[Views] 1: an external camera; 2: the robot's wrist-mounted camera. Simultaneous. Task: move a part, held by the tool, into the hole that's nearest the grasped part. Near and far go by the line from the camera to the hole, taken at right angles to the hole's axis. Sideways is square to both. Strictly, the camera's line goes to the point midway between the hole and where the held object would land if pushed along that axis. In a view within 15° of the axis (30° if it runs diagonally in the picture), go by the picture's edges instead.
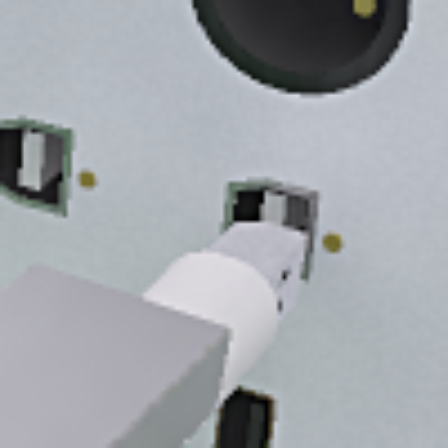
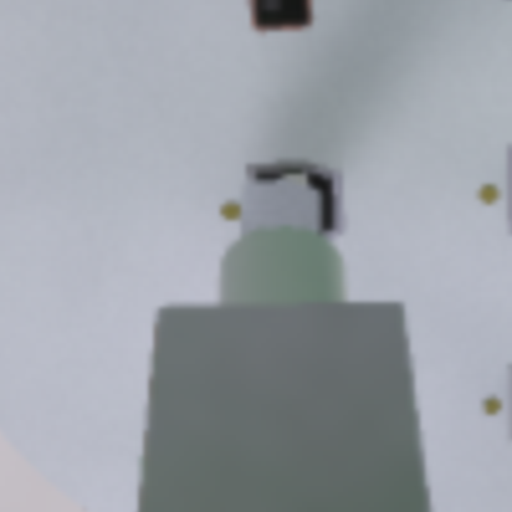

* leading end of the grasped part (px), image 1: (266, 257)
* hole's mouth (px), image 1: (269, 225)
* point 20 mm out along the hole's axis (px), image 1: (192, 306)
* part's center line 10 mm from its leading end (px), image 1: (228, 298)
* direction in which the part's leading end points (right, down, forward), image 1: [0.57, -0.37, 0.74]
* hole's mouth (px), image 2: (296, 205)
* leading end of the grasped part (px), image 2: (281, 215)
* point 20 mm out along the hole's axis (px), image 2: (300, 312)
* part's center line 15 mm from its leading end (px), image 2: (282, 295)
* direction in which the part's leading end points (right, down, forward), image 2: [-0.03, -0.55, 0.83]
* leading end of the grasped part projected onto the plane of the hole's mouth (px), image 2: (280, 195)
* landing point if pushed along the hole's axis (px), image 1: (282, 240)

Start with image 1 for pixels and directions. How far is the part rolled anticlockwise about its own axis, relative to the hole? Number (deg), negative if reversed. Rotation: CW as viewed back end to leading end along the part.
-3

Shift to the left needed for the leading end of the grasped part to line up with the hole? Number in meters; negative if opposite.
+0.002

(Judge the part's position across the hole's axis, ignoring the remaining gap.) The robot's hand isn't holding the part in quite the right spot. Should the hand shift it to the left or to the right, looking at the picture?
It should shift it to the left.

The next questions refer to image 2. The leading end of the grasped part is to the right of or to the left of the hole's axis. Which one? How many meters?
left, 0.002 m
